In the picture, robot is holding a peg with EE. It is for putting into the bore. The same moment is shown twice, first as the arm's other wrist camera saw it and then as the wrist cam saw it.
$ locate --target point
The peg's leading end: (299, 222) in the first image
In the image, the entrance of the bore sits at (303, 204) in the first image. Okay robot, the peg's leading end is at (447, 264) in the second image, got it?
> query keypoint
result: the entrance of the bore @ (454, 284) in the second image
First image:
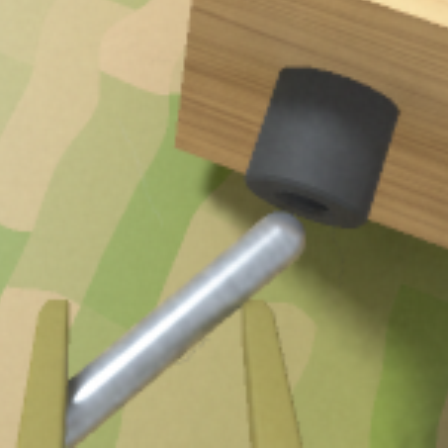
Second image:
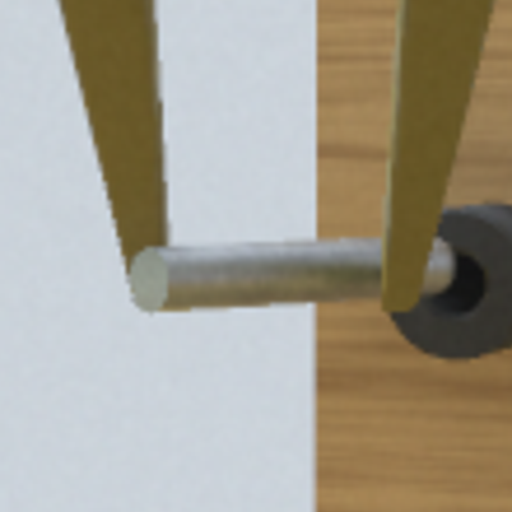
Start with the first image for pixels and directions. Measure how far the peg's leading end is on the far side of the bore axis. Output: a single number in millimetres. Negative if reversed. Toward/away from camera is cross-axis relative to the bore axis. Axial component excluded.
-1.6

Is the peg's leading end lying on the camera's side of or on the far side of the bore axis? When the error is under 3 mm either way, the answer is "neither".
neither

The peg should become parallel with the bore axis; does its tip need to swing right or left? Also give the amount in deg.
left, 31 deg

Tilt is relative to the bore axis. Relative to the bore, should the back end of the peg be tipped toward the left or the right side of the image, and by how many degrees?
Toward the right side, 31 degrees

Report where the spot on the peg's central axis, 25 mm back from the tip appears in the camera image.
(84, 403)

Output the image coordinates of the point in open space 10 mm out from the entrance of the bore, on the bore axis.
(270, 309)

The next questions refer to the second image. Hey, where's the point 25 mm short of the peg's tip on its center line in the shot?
(187, 278)

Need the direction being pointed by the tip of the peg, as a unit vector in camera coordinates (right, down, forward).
[0.78, -0.11, 0.61]

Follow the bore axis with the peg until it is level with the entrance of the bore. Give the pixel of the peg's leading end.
(455, 263)

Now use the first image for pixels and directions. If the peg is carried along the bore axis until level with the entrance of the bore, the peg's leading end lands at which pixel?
(306, 200)
